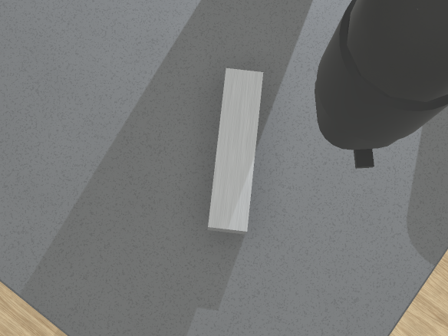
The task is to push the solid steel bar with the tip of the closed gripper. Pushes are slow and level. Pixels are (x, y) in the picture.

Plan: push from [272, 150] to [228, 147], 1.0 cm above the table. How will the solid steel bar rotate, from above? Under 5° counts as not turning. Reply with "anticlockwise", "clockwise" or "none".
anticlockwise
